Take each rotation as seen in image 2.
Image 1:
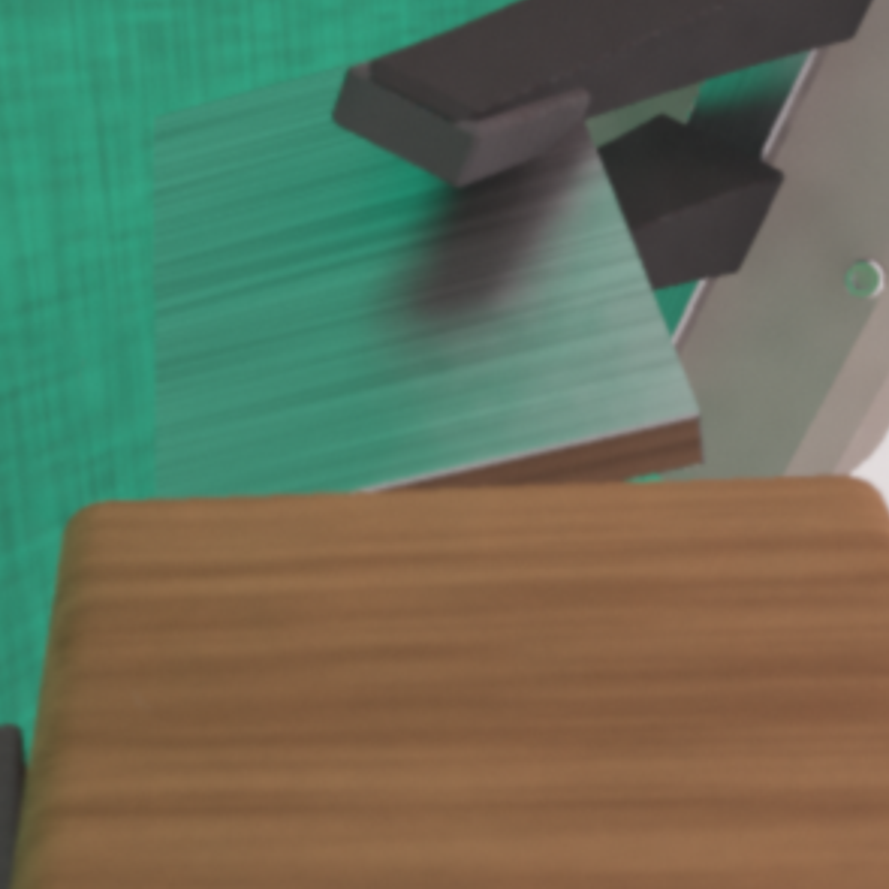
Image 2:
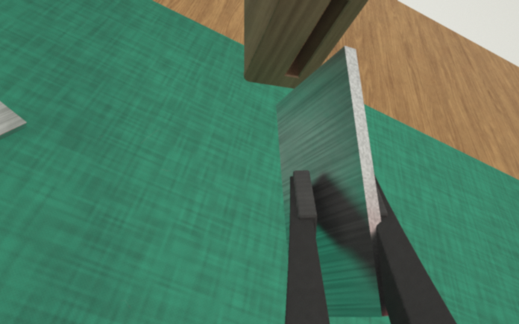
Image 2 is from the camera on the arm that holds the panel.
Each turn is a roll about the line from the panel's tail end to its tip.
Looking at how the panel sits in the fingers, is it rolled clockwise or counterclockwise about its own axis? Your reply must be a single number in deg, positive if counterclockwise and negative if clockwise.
-31

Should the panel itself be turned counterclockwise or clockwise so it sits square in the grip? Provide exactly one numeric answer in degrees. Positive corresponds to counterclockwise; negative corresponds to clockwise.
+31

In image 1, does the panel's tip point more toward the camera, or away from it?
Toward
